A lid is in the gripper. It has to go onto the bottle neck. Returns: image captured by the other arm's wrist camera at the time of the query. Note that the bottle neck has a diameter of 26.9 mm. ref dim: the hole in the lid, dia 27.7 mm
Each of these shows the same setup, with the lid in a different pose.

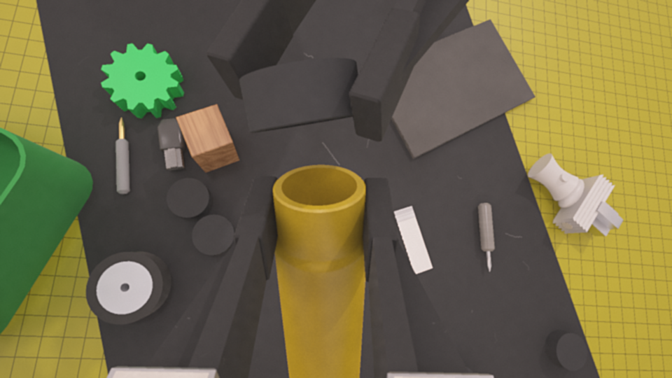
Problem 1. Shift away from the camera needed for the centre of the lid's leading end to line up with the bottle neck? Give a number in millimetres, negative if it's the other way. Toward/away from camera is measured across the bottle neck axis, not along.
-0.7
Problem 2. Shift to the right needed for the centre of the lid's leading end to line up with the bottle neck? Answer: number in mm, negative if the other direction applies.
2.7
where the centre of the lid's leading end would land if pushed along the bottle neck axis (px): (310, 183)

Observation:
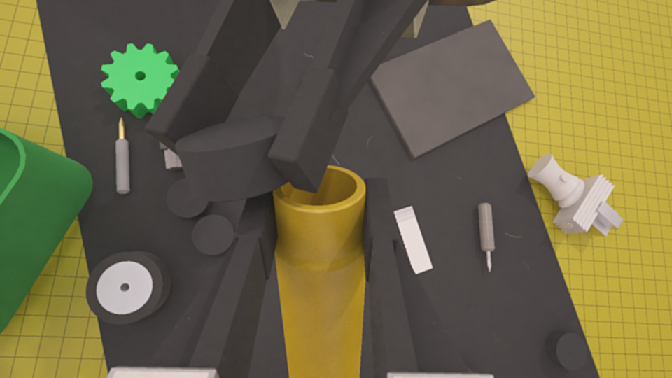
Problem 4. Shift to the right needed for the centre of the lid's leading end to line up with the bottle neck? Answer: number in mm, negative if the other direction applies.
20.1
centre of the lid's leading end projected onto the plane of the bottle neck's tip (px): (249, 189)
